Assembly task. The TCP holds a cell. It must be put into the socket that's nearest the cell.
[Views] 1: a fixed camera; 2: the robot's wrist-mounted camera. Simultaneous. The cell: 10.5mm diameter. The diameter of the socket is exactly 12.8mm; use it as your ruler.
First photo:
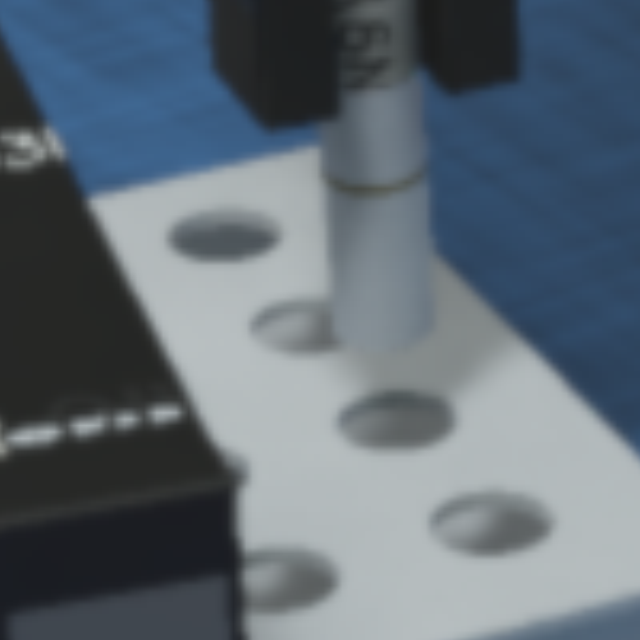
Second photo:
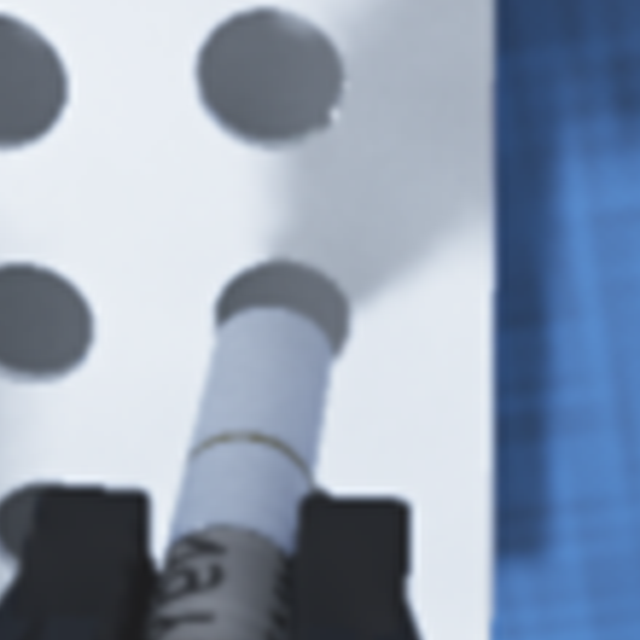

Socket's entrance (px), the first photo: (397, 421)
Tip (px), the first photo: (384, 327)
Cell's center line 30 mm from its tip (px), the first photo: (366, 70)
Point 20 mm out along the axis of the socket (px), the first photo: (388, 249)
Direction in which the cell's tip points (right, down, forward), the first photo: [0.01, 0.83, 0.56]
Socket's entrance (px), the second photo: (282, 323)
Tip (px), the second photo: (272, 358)
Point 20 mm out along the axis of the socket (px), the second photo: (265, 442)
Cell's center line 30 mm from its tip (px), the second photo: (229, 577)
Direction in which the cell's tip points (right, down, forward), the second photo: [0.08, -0.61, 0.79]
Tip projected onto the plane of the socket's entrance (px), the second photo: (280, 301)
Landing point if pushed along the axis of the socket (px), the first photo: (388, 412)
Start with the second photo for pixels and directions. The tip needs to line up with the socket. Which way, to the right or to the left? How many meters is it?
Right, 0.0004 m
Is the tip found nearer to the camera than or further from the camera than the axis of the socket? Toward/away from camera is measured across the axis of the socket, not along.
Nearer
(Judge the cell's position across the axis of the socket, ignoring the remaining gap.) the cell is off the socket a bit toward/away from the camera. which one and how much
toward, 2.1 mm
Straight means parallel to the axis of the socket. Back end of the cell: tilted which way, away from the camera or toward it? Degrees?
Away from the camera, 2.9°
